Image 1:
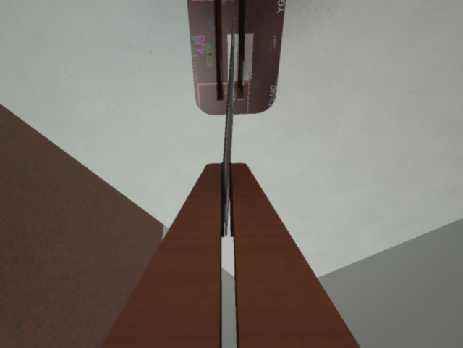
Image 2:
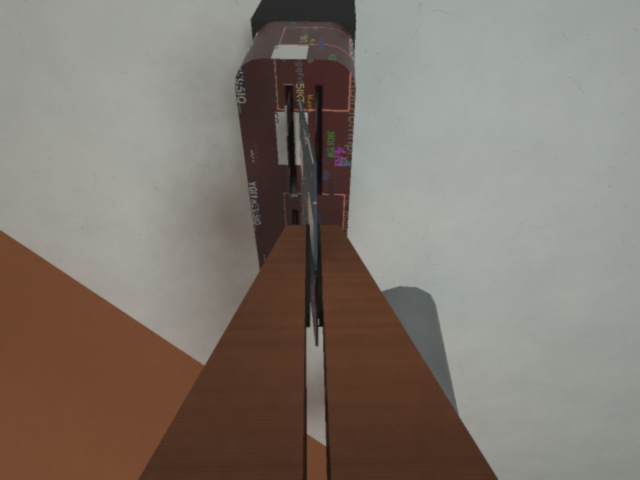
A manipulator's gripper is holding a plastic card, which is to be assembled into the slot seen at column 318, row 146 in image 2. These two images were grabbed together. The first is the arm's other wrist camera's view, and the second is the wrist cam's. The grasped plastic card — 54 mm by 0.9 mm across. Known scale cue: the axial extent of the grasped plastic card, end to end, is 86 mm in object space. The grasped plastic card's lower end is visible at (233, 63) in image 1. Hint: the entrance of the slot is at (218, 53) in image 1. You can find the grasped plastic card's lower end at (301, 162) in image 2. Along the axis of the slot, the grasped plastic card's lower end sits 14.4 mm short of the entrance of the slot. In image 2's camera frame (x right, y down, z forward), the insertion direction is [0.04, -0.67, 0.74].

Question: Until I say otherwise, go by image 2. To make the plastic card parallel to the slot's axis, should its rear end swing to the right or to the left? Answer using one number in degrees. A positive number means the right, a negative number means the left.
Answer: -5

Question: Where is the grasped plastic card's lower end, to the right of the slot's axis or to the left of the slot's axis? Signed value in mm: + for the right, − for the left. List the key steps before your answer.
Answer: Leading end at (301, 162), slot at (318, 146)
Gap along the axis ≈ 14.4 mm
Pushed straight in, it lands at (303, 145)
Its miss has a component of 15.0 px to the left
Scale that way ≈ 2.19 px/mm
Offset = 15.0 / 2.19 = 6.8 mm
=> -6.8

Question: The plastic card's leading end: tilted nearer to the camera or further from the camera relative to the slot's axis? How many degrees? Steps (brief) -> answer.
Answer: Leading end at (301, 162)
50 mm back along its center line: (307, 209)
If it were straight, that would be at (290, 239)
The difference has a component of 29.0 px nearer to the camera
At about 2.25 px/mm, that's 29.0 / 2.25 = 12.9 mm
Its rear end leans asin(12.9 / 50) = 15° that way, so its leading end points further from the camera
=> further, 15°
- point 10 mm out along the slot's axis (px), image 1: (220, 60)
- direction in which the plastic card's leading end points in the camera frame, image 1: [0.04, -0.81, 0.58]
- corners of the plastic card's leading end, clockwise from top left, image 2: (298, 101), (300, 100), (303, 216), (301, 216)
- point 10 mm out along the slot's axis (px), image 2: (317, 157)
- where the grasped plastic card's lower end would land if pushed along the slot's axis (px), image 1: (231, 54)

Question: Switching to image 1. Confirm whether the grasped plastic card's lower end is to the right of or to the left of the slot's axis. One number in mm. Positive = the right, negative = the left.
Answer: +6.7

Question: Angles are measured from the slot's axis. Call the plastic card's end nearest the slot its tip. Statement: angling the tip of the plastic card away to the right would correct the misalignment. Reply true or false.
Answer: false

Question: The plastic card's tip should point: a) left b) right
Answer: a
